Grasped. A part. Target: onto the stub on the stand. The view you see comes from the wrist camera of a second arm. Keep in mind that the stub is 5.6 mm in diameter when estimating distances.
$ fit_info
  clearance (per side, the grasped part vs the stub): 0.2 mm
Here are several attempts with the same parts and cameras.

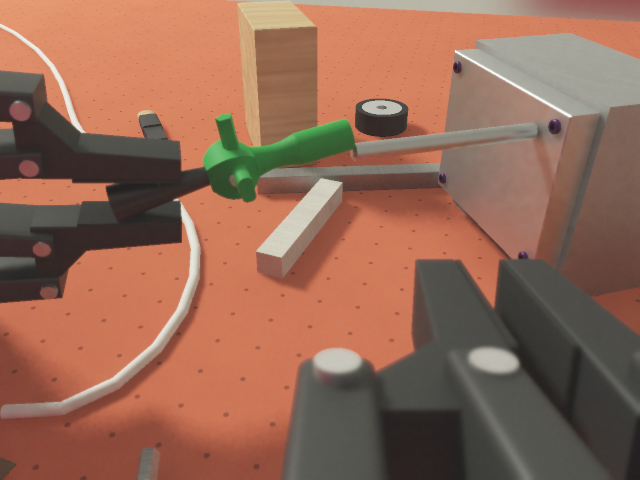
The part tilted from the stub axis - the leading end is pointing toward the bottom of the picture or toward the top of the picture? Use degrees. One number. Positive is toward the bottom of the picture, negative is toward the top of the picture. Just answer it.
-10
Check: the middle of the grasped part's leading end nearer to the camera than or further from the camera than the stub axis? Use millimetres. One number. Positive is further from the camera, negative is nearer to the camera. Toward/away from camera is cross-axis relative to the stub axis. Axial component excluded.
-4
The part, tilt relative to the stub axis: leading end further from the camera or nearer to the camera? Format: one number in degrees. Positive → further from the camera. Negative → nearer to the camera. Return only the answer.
-1
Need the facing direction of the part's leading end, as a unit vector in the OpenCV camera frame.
[0.93, -0.31, 0.18]
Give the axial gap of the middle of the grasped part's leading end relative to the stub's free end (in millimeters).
1 mm

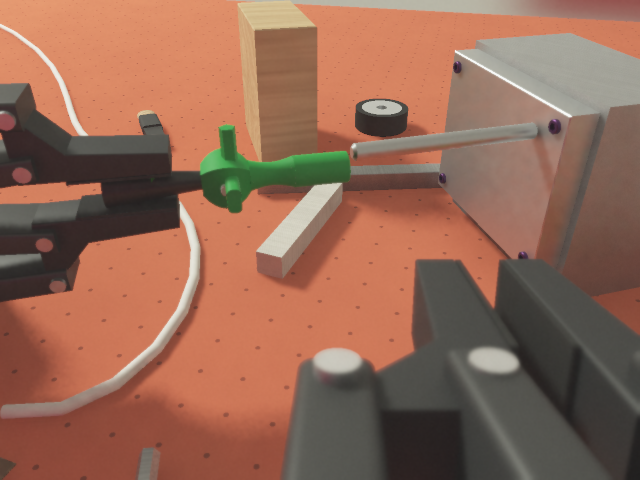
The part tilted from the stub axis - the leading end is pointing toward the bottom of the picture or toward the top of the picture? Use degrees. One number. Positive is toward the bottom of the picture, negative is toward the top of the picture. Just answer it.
2
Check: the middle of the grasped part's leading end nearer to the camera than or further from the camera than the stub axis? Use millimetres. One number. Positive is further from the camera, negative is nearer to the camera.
-2
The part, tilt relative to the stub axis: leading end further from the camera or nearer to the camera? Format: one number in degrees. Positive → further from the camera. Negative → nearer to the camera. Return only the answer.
-4
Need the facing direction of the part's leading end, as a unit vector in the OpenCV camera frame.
[0.98, -0.11, 0.17]
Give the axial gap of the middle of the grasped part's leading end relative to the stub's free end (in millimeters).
3 mm

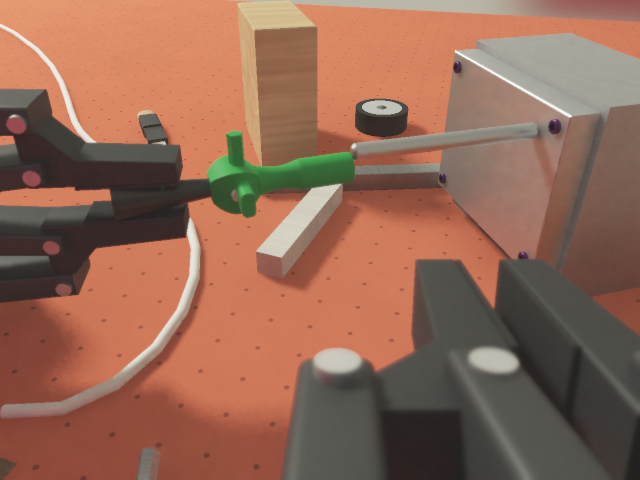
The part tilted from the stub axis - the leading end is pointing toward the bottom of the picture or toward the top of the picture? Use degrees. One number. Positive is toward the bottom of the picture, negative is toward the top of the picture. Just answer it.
-1
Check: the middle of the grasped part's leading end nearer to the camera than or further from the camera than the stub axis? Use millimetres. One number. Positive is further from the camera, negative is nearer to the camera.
2
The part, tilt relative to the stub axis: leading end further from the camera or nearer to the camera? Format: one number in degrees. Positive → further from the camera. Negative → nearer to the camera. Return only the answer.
2
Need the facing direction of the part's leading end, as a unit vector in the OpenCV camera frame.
[0.95, -0.17, 0.26]
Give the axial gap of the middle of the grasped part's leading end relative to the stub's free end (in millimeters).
0 mm

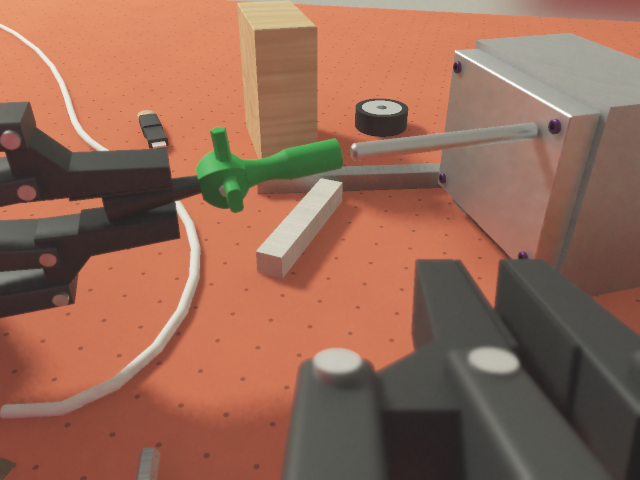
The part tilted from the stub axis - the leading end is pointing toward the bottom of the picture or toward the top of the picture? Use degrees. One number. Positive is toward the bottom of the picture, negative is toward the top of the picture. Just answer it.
-5
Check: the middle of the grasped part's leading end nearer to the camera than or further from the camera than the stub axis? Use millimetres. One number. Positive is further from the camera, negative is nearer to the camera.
4
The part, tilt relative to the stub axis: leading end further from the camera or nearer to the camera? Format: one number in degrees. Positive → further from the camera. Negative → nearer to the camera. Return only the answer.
-2
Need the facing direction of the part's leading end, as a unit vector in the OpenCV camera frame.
[0.95, -0.24, 0.19]
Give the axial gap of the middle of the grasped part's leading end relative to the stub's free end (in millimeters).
3 mm

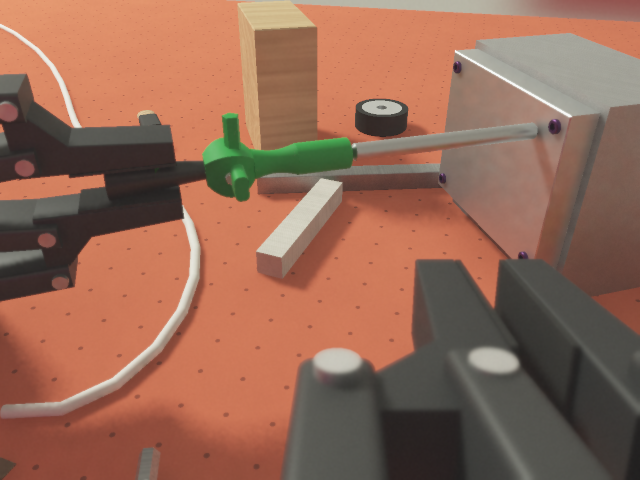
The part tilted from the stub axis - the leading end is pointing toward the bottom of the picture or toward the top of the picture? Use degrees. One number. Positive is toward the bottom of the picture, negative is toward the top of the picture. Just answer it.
0
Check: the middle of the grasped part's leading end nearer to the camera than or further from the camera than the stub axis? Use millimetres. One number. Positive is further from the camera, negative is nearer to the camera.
0
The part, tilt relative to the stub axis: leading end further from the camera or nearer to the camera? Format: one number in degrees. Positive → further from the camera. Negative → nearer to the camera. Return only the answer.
0
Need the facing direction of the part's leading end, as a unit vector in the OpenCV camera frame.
[0.96, -0.15, 0.23]
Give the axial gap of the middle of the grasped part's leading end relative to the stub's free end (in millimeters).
1 mm

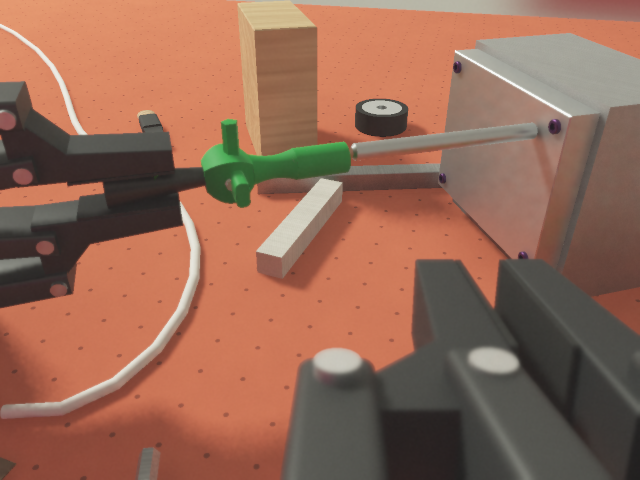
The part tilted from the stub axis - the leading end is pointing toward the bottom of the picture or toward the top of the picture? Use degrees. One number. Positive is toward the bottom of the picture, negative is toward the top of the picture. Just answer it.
-1
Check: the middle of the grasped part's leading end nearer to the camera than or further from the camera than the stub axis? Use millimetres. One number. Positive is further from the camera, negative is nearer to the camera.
1
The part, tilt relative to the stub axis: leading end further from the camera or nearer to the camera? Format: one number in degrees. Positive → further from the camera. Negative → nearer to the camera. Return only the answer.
2
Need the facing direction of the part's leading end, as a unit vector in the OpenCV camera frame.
[0.95, -0.17, 0.26]
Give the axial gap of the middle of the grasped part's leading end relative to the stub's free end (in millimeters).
2 mm

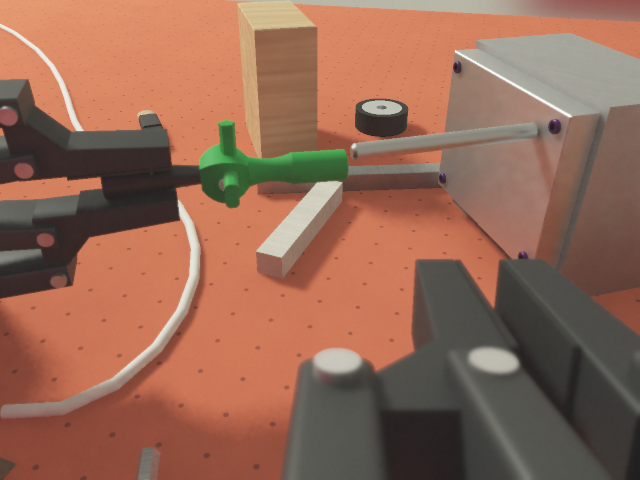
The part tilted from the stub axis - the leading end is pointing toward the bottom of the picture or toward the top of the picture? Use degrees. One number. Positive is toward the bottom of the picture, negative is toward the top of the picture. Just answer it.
3
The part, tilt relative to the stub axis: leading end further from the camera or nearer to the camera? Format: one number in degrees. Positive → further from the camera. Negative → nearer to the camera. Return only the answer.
-5
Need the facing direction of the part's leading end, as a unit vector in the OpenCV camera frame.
[0.98, -0.09, 0.16]
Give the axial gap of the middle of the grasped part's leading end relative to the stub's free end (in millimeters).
3 mm

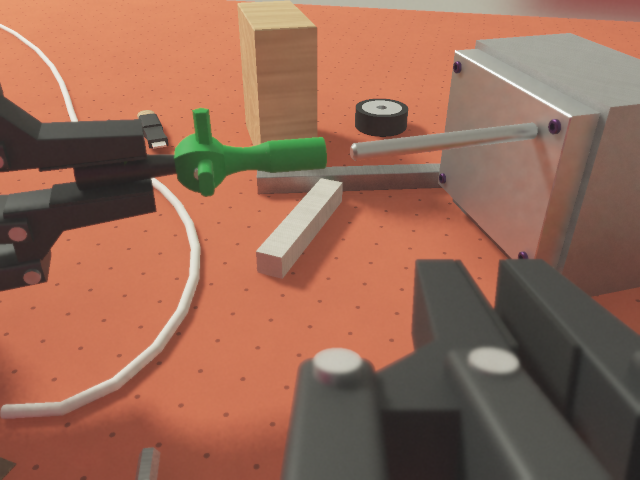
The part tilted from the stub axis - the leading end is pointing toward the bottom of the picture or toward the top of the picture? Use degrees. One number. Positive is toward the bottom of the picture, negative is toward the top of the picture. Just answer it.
2
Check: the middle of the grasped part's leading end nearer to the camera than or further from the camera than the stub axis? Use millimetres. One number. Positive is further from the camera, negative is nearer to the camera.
-1
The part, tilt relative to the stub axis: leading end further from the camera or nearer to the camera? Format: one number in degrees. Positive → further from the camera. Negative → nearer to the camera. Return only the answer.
-5
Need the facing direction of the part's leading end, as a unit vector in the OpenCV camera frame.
[0.98, -0.10, 0.15]
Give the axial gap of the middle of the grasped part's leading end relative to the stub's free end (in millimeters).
9 mm
